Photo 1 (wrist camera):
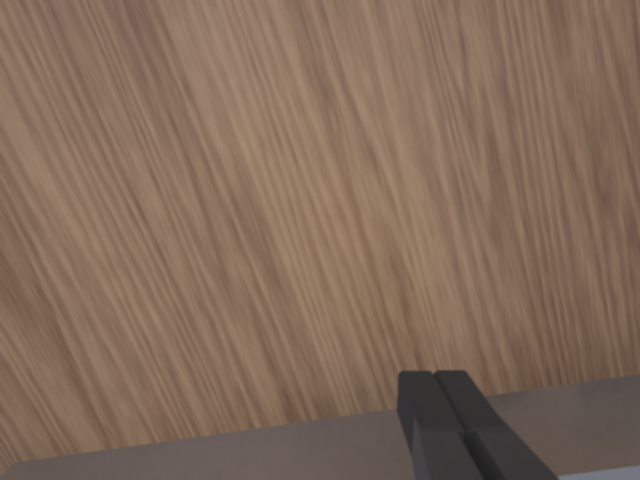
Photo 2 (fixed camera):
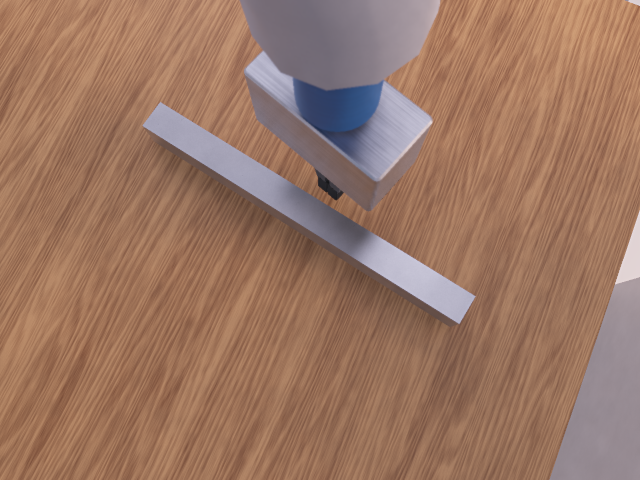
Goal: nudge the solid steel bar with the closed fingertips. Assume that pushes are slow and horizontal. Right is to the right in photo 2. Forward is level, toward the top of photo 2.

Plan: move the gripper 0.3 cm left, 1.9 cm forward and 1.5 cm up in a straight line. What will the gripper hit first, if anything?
Nothing
